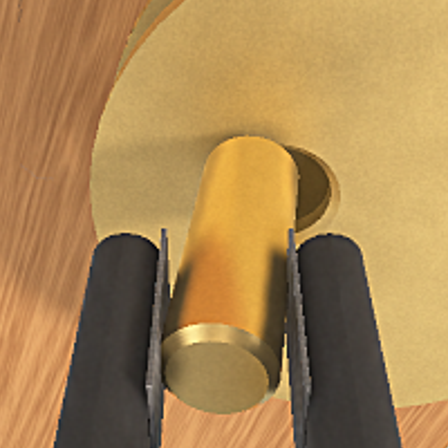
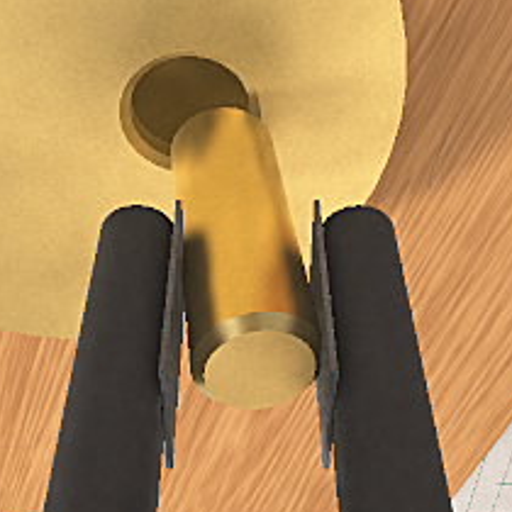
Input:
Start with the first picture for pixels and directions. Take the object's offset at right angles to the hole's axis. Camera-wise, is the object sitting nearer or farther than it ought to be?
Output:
nearer
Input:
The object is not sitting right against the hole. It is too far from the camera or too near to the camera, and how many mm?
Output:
Too near to the camera, by 7.6 mm.
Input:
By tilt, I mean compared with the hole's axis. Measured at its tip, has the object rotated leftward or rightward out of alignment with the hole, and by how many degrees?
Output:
Rightward, 4°
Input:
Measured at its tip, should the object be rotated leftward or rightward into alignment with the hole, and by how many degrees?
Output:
Leftward, 4°
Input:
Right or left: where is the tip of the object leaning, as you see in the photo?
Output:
right
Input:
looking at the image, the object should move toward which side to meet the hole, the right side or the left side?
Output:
the right side
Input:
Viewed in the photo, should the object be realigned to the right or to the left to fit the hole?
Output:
Right
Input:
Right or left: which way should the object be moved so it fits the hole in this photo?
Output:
right
